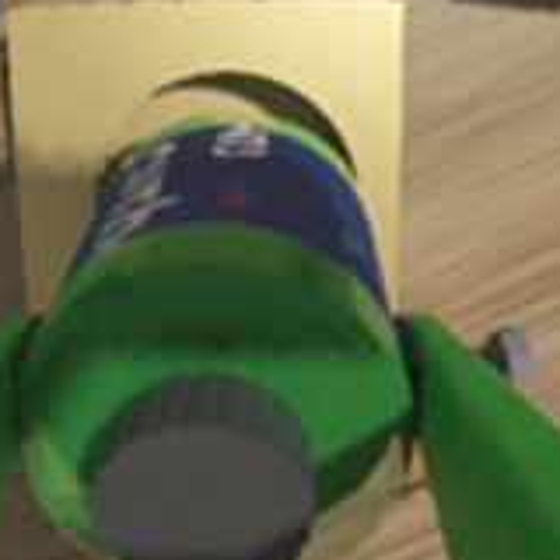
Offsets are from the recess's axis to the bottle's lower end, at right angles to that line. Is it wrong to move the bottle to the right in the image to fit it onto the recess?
Yes

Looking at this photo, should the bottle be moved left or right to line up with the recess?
It should be moved left.

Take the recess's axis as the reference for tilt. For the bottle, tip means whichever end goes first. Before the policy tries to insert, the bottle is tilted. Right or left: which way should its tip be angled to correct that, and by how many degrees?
Left, 4 degrees

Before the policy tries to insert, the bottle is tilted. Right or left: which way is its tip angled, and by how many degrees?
Right, 4 degrees

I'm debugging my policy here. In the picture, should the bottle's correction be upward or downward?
Upward

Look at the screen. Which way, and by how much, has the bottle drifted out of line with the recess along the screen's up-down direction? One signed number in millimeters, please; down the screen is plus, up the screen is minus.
+4.5 mm

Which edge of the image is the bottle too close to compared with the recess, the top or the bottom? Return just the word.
bottom

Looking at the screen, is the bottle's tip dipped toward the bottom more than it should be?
No

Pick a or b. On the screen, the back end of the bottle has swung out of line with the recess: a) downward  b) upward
a
